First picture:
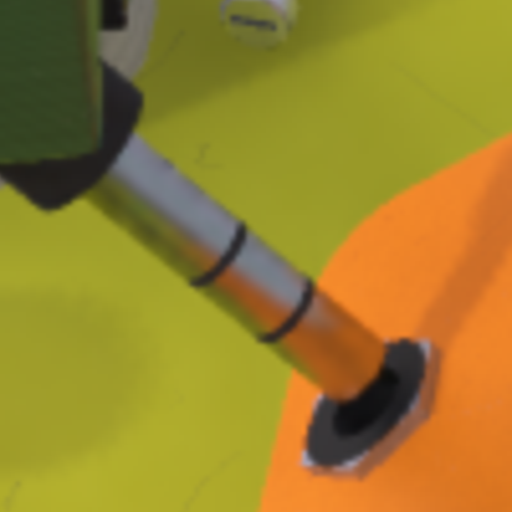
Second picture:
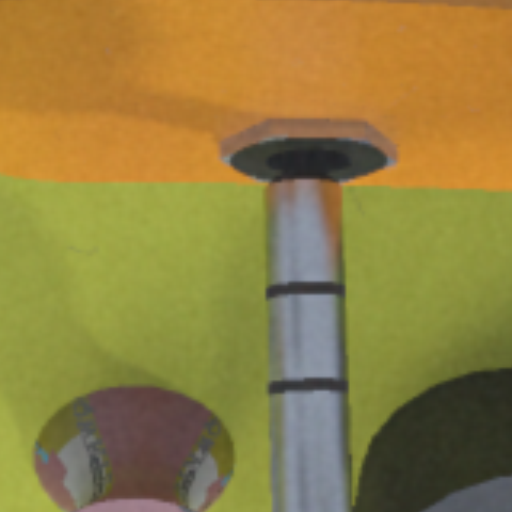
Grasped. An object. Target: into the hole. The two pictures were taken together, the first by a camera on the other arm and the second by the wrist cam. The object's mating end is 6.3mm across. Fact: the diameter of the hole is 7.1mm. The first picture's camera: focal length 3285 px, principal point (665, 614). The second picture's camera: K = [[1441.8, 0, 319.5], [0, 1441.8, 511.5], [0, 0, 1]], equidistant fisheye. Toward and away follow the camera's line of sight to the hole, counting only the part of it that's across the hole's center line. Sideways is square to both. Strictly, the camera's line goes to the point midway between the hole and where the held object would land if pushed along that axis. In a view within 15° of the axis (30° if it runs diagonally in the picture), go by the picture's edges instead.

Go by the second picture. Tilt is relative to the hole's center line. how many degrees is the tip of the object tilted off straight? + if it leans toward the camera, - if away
+2°

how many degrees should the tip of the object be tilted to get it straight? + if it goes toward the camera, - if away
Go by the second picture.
-2°

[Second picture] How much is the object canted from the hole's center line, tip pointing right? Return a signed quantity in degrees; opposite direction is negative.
-1
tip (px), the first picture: (364, 376)
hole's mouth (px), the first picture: (365, 402)
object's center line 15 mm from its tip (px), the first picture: (231, 266)
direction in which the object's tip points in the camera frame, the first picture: [0.64, 0.53, 0.56]
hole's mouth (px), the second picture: (308, 161)
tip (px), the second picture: (302, 177)
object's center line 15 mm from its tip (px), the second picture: (307, 363)
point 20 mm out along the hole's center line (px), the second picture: (311, 405)
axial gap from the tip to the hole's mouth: 1.8 mm
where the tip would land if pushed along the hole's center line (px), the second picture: (301, 155)
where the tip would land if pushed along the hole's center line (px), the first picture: (379, 389)

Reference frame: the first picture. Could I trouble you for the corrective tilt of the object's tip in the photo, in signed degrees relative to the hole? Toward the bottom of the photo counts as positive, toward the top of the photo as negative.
+3°

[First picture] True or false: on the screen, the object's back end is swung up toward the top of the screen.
False
